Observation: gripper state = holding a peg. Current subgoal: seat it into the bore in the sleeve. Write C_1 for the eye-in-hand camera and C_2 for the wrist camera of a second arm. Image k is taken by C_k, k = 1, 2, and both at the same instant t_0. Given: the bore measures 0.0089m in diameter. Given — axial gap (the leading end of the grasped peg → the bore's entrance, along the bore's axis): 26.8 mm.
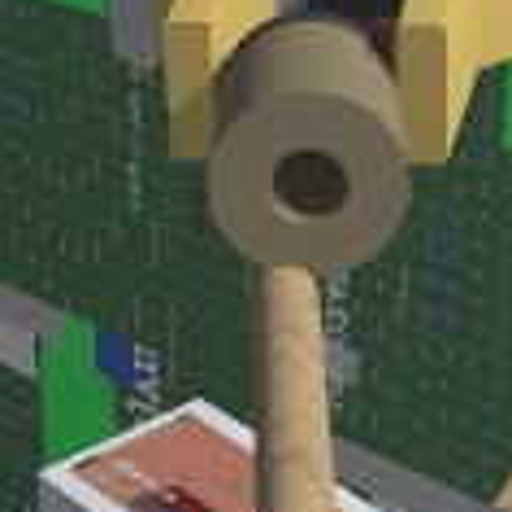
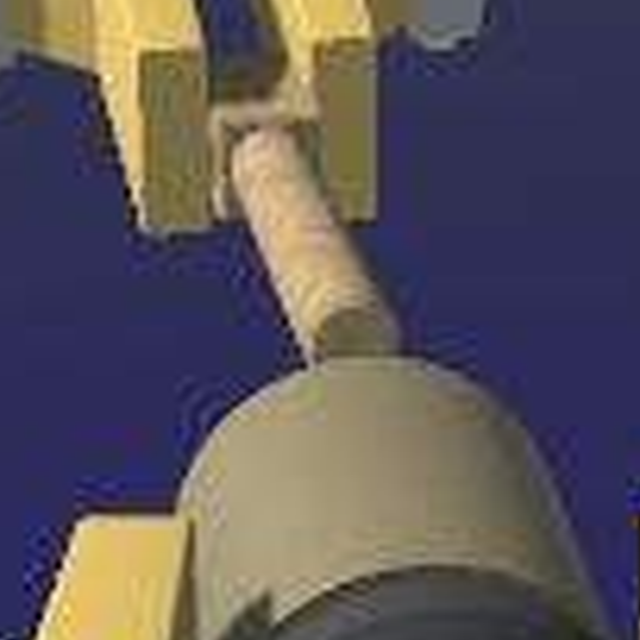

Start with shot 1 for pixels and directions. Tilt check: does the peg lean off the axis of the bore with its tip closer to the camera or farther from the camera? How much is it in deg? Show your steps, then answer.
If it were straight, the peg would be seen about 27° from end-on
It's seen about 32° from end-on
Its back end leans 32 - 27 = 5° farther from the camera, so its tip points closer to the camera
So: Closer, 5°
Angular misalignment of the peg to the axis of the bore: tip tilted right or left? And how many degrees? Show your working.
Tip at x=284, y=293
30 mm back along its center line: x=293, y=475
If it were straight, that would be at x=279, y=448
The difference has a component of 14.4 px right
At about 11.39 px/mm, that's 14.4 / 11.39 = 1.3 mm
Its back end leans asin(1.3 / 30) = 2° that way, so its tip points left
So: Left, 2°
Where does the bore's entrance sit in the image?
x=308, y=186
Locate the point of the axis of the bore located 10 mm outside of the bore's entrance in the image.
x=308, y=222
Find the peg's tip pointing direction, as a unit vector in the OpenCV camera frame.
[-0.02, -0.48, 0.88]
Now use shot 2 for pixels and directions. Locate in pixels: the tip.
x=353, y=345
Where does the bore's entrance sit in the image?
x=364, y=533
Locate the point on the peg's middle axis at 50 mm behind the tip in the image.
x=266, y=159
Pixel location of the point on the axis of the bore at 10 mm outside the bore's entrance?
x=345, y=457
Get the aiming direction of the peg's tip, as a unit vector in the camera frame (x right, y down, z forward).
[0.17, 0.19, -0.97]
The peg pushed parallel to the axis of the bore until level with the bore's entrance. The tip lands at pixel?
x=405, y=531
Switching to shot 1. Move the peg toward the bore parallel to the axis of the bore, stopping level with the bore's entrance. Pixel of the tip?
x=287, y=188
